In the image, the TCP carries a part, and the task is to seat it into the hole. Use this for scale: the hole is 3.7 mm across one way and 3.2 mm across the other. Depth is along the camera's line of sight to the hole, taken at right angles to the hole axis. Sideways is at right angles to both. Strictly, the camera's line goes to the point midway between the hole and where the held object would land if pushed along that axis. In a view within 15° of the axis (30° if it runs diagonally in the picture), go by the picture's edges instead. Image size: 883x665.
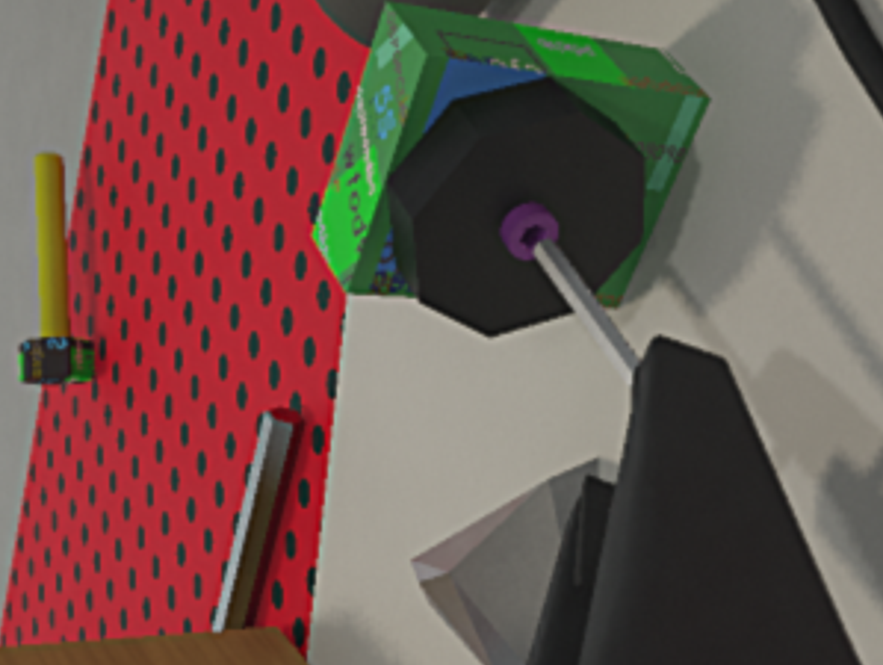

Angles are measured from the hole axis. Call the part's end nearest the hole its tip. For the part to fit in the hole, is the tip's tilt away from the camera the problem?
No
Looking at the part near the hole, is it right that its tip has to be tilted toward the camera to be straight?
No
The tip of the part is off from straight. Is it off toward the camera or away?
toward
